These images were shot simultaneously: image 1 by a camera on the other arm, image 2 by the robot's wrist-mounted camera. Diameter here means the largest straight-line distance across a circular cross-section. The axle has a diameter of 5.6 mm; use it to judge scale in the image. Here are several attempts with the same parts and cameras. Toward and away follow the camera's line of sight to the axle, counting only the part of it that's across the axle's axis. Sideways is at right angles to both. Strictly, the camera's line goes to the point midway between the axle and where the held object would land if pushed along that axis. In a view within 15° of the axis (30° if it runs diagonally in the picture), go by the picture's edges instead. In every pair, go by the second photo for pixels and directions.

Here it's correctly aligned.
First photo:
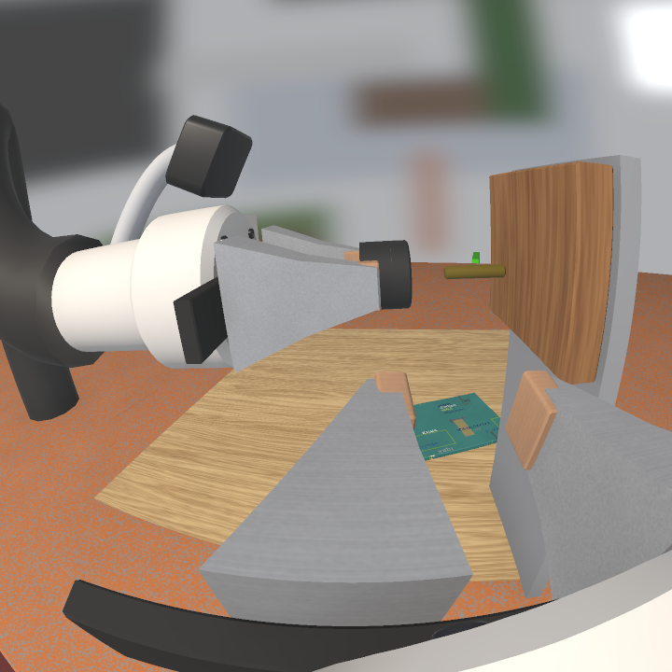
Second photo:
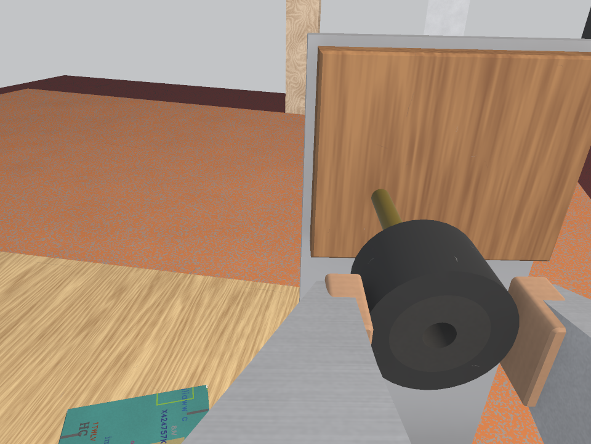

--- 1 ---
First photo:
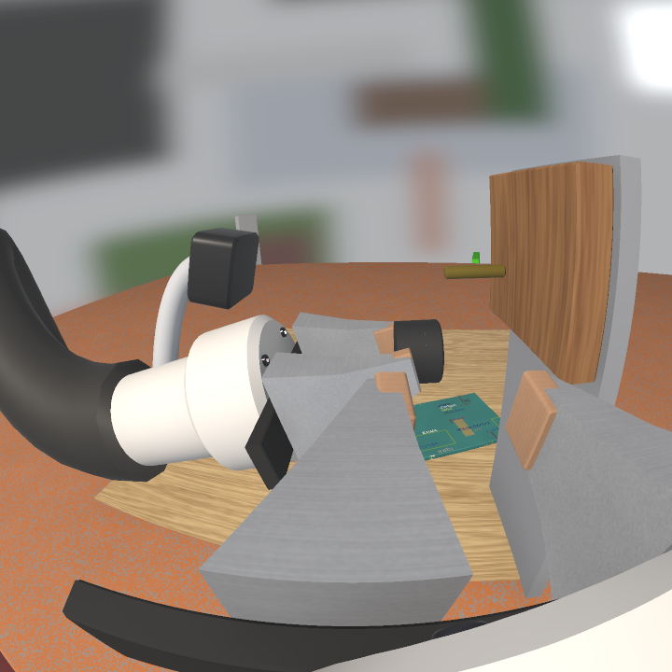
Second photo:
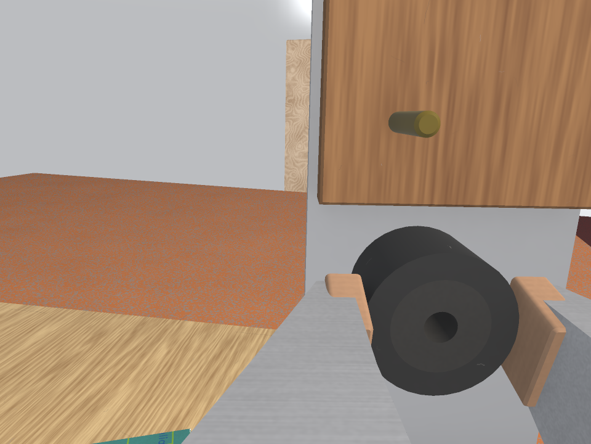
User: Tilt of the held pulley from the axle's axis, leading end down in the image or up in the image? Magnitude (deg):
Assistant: 0°

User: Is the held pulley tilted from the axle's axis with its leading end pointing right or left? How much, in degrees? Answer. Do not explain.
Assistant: 0°

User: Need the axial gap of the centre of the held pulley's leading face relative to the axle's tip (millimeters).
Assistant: 2.2 mm

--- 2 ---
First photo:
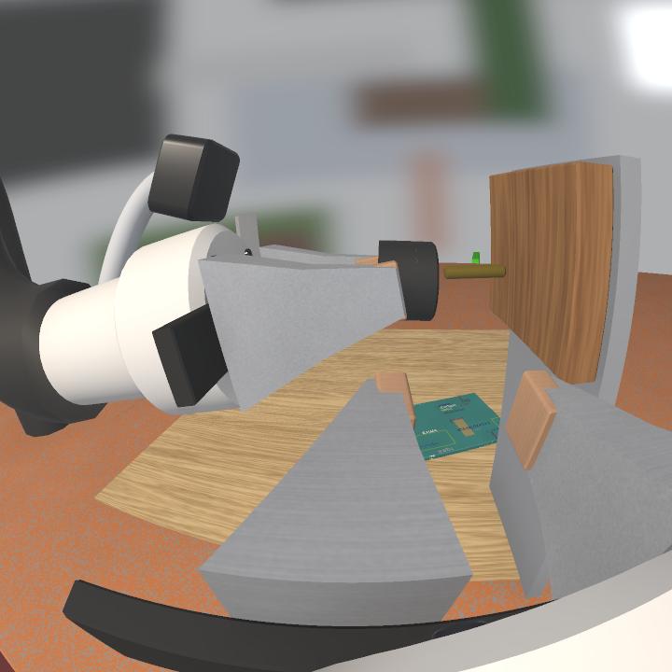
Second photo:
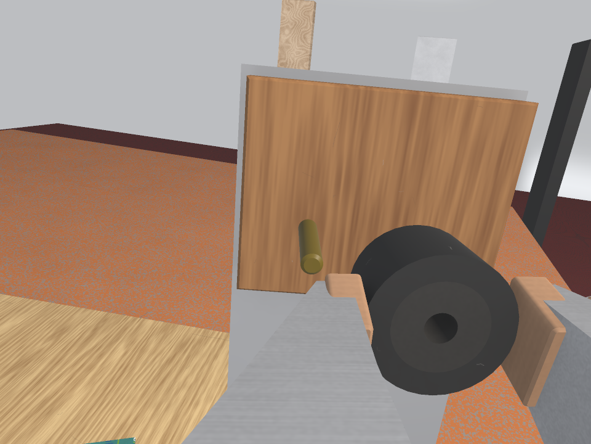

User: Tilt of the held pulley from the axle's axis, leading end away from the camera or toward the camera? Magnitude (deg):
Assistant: away, 4°

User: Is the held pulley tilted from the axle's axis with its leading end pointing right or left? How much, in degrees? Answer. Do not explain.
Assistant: left, 2°

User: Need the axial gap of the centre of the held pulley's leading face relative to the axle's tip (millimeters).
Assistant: 8.5 mm
